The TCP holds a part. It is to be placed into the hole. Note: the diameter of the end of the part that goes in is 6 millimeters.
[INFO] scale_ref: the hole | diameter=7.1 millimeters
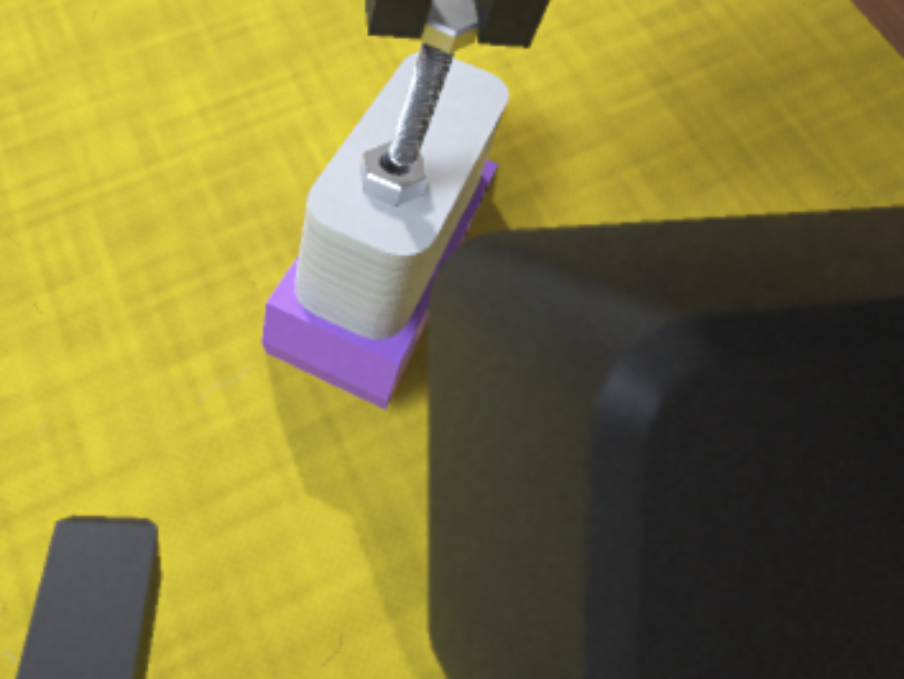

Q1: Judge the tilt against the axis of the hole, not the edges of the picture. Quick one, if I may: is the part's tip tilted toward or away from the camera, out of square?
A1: Away

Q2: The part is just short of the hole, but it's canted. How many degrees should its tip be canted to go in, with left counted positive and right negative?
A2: -2°

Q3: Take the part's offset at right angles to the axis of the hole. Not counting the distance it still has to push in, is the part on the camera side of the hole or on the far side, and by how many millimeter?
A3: On the camera side, 2.3 mm.

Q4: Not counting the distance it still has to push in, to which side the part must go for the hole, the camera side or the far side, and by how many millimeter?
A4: To the far side, 2.3 mm.

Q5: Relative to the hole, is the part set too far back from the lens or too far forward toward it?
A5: Too far forward toward the lens, 2.3 mm.

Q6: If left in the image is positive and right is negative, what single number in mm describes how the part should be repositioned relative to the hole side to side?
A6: +1.0 mm
